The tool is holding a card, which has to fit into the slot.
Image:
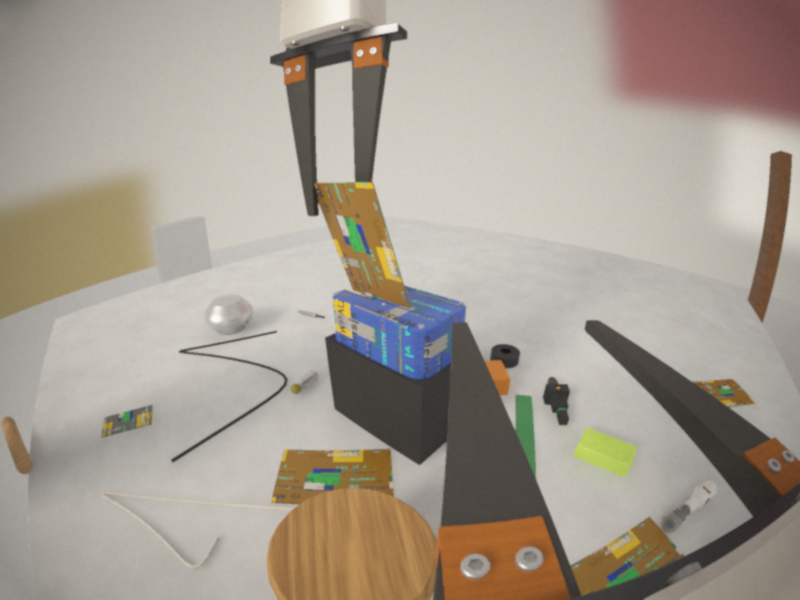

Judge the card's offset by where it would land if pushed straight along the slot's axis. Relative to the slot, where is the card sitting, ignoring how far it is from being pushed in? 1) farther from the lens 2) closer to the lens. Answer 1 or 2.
2

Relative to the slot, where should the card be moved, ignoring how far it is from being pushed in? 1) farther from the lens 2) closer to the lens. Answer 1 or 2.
1

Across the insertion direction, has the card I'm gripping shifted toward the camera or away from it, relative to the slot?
It has shifted toward the camera.

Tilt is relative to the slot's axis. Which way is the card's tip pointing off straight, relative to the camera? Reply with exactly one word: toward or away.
away

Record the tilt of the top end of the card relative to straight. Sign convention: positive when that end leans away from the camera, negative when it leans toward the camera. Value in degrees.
-15°

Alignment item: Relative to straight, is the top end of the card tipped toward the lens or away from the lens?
The top end is tipped 15° toward the lens.

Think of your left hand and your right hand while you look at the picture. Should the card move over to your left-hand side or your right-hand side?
It should move over to the right-hand side.

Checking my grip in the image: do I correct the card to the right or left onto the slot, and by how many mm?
Right, 4.9 mm

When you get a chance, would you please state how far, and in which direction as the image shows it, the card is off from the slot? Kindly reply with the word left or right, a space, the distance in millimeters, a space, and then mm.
left 4.9 mm

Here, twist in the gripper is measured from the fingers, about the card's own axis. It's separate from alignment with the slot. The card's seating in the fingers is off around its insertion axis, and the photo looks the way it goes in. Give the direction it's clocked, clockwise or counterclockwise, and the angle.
clockwise, 16°

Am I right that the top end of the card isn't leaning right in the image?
Yes

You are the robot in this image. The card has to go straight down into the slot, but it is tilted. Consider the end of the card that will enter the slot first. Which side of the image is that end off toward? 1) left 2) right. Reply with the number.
2

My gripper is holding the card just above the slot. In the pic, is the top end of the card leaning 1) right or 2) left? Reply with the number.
2
